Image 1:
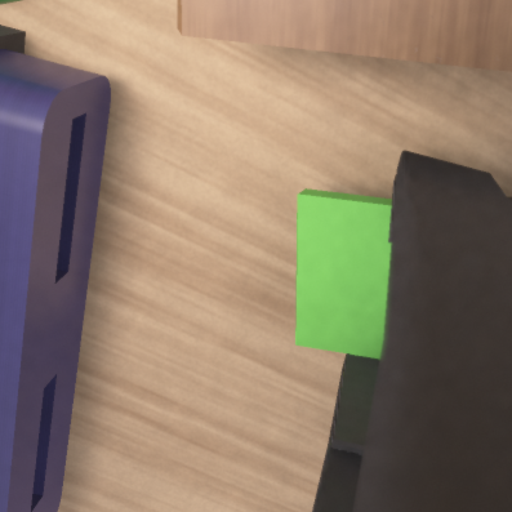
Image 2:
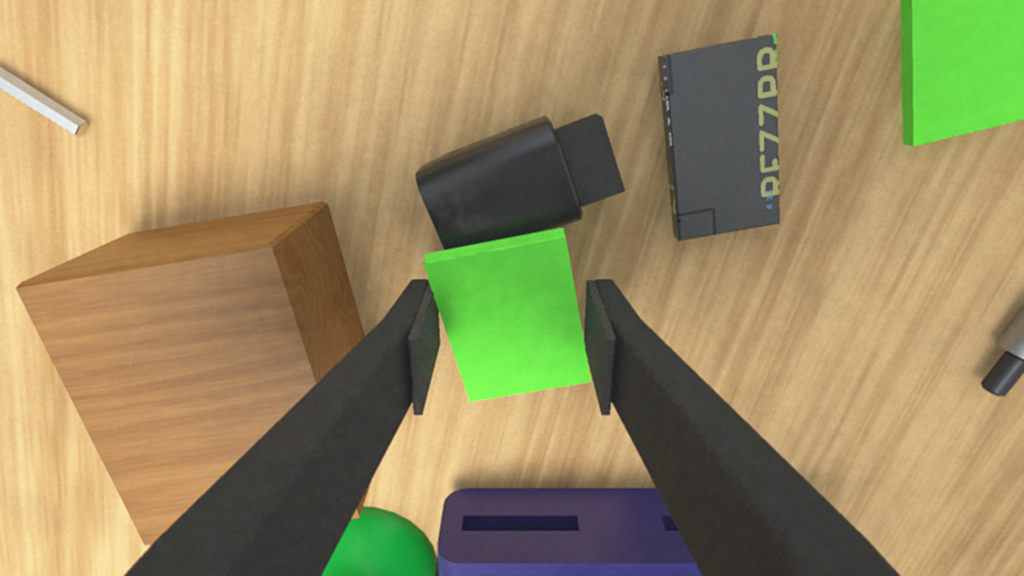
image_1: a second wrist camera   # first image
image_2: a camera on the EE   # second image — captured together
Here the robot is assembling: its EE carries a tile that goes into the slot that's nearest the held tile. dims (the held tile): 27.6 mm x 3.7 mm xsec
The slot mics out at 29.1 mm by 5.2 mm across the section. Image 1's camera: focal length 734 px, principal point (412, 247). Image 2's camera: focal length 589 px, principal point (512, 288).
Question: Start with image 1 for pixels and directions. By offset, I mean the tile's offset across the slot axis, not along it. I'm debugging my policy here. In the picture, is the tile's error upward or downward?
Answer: Downward
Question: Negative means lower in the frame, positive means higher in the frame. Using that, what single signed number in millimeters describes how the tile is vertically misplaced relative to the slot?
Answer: -1.8 mm
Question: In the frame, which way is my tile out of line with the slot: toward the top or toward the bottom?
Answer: bottom
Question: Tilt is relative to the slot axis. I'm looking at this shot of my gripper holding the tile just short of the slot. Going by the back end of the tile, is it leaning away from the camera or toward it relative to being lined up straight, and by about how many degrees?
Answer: Toward the camera, 16.1°
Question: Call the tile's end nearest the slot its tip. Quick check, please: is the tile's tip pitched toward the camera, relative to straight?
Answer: No
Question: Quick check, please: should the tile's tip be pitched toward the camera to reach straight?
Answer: Yes
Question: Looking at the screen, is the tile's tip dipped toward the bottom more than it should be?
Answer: Yes
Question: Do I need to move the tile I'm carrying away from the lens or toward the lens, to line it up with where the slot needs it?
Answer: I need to move it toward the lens.
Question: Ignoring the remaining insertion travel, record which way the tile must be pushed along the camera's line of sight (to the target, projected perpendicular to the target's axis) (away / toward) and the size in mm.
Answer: Toward, 0.7 mm
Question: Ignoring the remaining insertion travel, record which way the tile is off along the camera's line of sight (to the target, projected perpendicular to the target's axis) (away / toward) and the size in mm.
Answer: Away, 0.7 mm
